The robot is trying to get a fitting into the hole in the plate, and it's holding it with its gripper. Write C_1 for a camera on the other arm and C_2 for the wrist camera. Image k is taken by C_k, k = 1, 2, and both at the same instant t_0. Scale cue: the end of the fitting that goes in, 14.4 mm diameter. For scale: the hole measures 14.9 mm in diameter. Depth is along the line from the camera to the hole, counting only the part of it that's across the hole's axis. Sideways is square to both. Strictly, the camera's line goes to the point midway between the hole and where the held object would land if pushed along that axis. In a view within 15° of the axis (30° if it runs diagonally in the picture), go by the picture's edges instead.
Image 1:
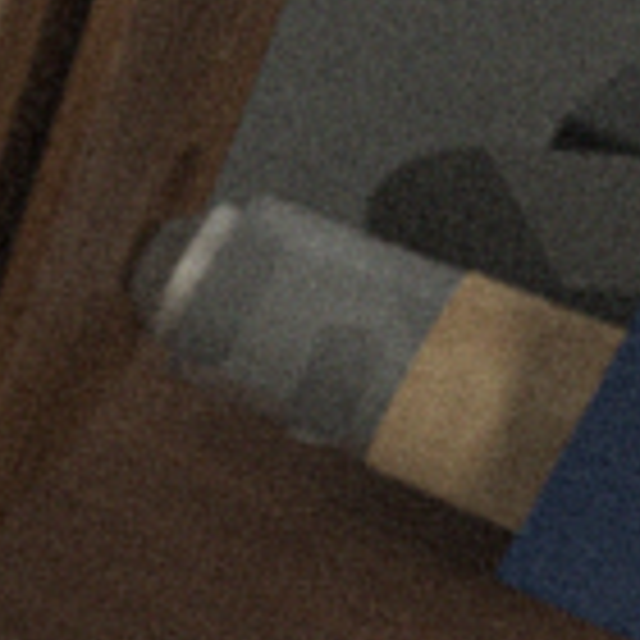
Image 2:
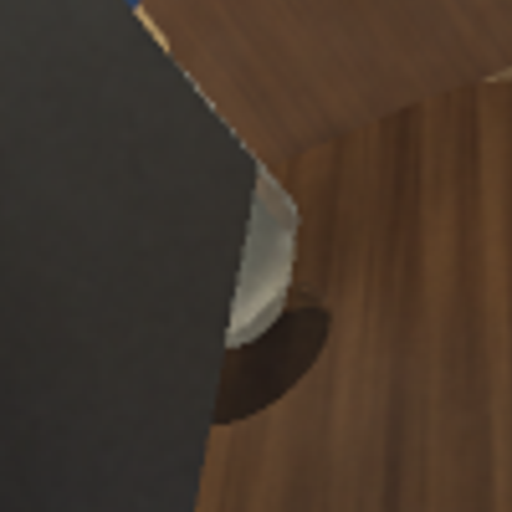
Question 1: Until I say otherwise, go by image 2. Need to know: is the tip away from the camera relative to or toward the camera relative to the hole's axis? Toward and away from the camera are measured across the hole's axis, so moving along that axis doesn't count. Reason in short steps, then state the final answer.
Image 2: tip at [248, 313], hole at [248, 351]
Image 1: tip at [149, 258], hole at [160, 220]
Let g be the gap along the axis, d the offset away from image 2's camera, and s the offset to the right in image 2
s ≈ 2.2 mm
In image 2 it looks 2.5 mm out along the axis: 0.84 g + 0.55 d - 0.01 s = 2.5
In image 1 it looks 0.7 mm out along the axis: 0.99 g + 0.16 d - 0.06 s = 0.7
Solving: g = 0.1 mm, d = 4.4 mm
So: Away
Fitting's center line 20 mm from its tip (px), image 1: [363, 347]
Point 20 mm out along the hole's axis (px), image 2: [98, 189]
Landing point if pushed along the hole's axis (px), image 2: [249, 314]
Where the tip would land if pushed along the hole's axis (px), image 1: [148, 258]

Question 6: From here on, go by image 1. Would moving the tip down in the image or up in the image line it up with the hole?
Up

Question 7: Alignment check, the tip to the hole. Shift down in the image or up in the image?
Up
